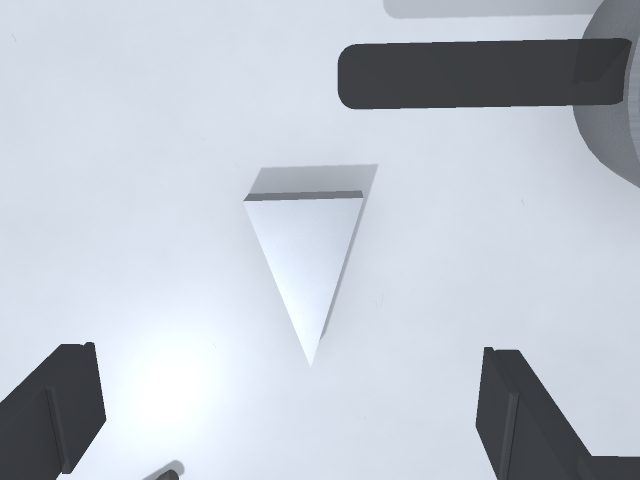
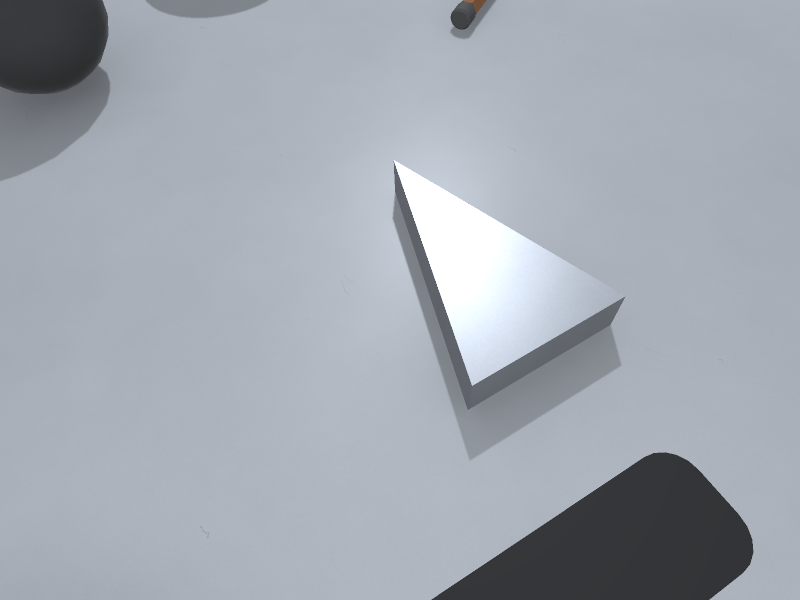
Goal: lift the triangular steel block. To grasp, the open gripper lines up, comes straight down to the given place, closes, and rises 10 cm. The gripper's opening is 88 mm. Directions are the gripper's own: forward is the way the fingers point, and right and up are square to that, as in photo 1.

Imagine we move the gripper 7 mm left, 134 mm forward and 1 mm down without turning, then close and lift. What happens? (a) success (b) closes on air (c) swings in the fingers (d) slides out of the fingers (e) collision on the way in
a
